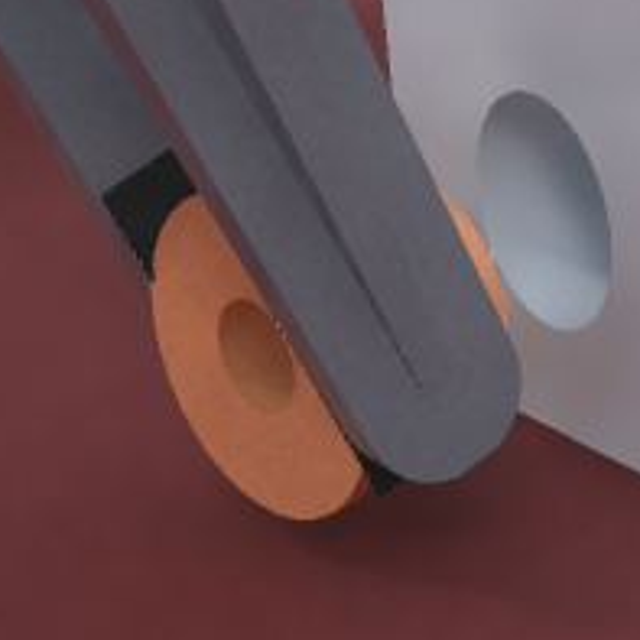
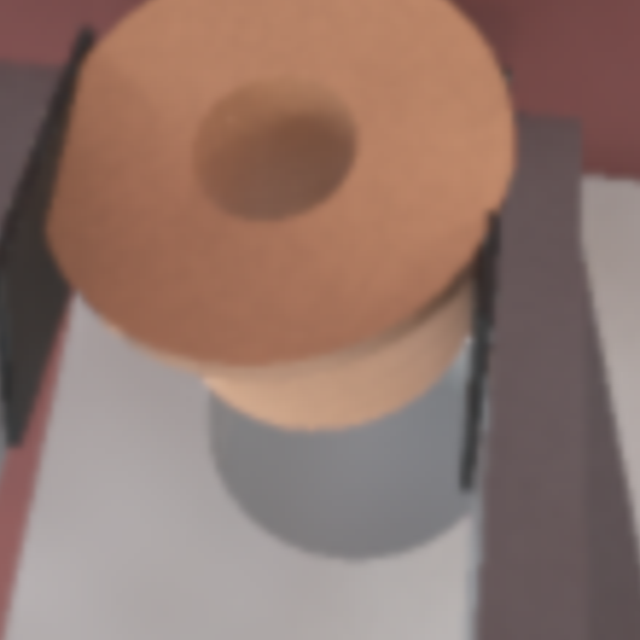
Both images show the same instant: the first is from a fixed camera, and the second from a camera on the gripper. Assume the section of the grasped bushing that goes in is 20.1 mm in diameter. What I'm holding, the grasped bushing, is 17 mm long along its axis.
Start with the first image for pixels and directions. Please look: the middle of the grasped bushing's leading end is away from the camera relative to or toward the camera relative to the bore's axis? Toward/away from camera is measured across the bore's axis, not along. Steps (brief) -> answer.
The first image: leading end at (425, 293), bore at (541, 211)
The second image: leading end at (329, 284), bore at (359, 413)
Let g be the gap along the axis, d the offset away from the first image's camera, and s the offset downward in the first image
s ≈ 4.1 mm
In the first image it looks 11.1 mm out along the axis: 0.87 g + 0.5 d - 0.01 s = 11.1
In the second image it looks -1.9 mm across the axis (right is positive): 0.97 d - 0.26 s = -1.9
Solving: g = 13.3 mm, d = -0.9 mm
=> toward

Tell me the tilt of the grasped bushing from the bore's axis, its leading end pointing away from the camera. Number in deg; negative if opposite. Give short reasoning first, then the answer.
Leading end at (425, 293)
10 mm back along its center line: (330, 329)
If it were straight, that would be at (318, 323)
The difference has a component of 8.1 px toward the camera
At about 5.24 px/mm, that's 8.1 / 5.24 = 1.5 mm
Its tail end leans asin(1.5 / 10) = 9° that way, so its leading end points away from the camera
=> 9

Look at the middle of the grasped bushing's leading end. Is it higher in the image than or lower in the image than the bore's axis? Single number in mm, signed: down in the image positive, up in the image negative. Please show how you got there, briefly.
Leading end at (425, 293), bore at (541, 211)
Gap along the axis ≈ 13.3 mm
Pushed straight in, it lands at (559, 255)
Its miss has a component of 47.1 px down in the image
Scale that way ≈ 11.62 px/mm
Offset = 47.1 / 11.62 = 4.1 mm
=> 4.1
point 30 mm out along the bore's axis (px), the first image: (224, 297)
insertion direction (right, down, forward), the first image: [0.77, -0.26, 0.58]
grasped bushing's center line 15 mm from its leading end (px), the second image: (283, 168)
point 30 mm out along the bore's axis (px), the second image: (360, 216)
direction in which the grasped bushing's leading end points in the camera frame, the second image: [0.09, 0.50, 0.86]
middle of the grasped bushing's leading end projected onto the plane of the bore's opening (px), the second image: (332, 364)
